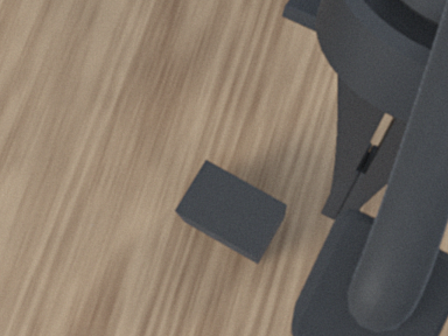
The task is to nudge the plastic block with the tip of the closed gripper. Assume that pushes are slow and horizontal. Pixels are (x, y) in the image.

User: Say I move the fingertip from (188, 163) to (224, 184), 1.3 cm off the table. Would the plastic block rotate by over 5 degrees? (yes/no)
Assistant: yes
